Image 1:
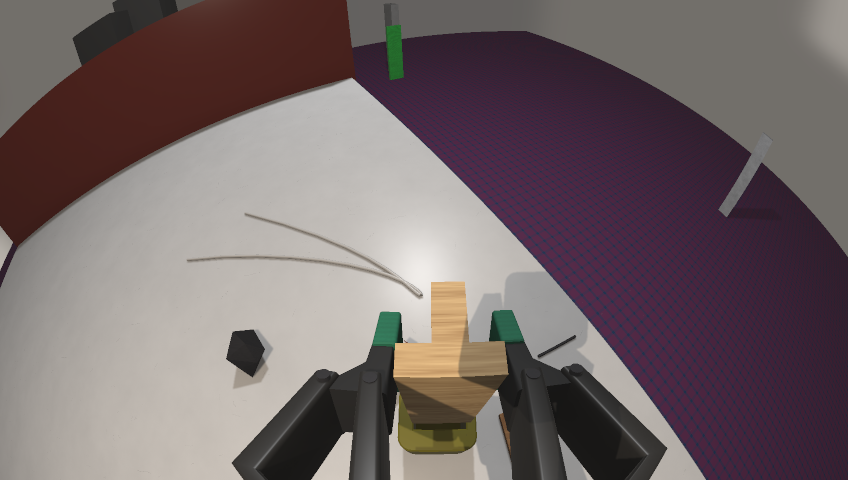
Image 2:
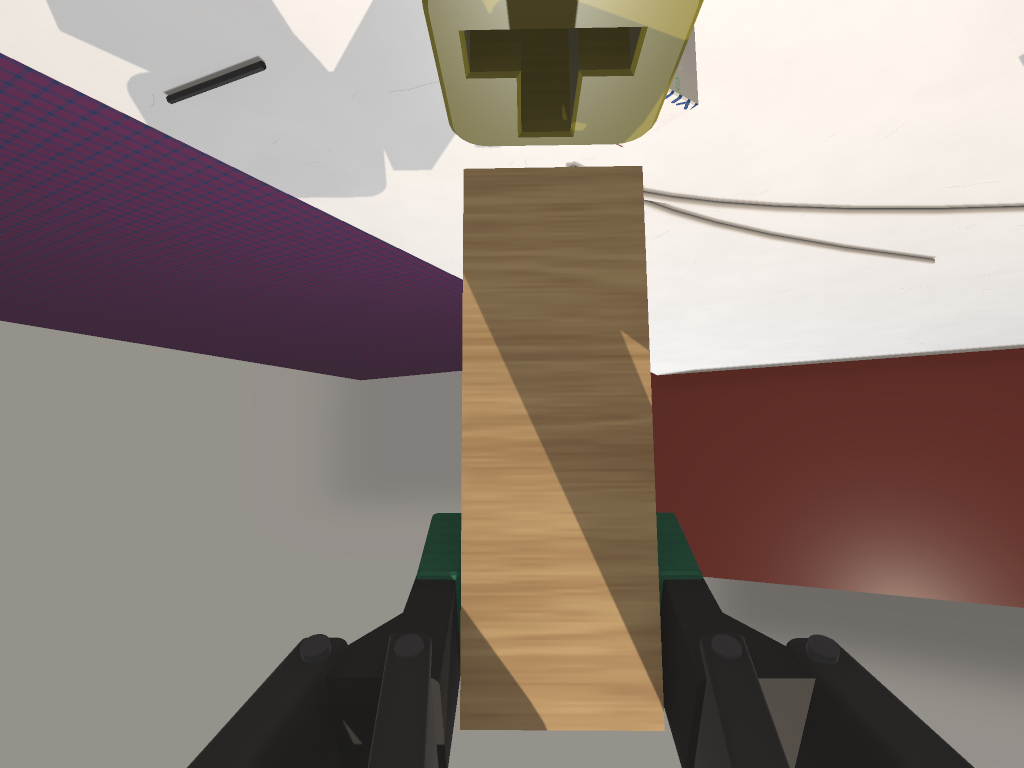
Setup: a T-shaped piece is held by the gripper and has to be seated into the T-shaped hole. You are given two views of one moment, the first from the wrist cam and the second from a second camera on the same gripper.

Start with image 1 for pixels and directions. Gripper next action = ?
It's lined up and straight, so slide it straight in.
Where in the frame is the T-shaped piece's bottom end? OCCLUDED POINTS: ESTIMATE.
(441,396)
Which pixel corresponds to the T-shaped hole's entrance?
(439,405)
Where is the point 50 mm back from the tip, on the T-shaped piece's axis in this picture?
(443,375)
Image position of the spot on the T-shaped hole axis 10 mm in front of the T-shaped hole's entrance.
(439,402)
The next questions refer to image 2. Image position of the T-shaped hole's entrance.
(548,90)
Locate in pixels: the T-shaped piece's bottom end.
(548,207)
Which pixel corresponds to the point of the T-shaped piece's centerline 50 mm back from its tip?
(551,413)
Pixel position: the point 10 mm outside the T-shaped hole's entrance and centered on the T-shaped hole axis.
(549,127)
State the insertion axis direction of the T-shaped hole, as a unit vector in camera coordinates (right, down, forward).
[0.00, -0.99, 0.13]
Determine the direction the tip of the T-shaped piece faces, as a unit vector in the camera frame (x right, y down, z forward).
[-0.01, -0.99, 0.13]
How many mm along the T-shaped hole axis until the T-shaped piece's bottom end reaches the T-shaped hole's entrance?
30.7 mm
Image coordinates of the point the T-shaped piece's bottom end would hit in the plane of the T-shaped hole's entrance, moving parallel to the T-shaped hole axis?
(547,90)
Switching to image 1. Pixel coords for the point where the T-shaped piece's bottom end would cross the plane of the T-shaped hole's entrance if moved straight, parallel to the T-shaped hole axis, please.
(440,404)
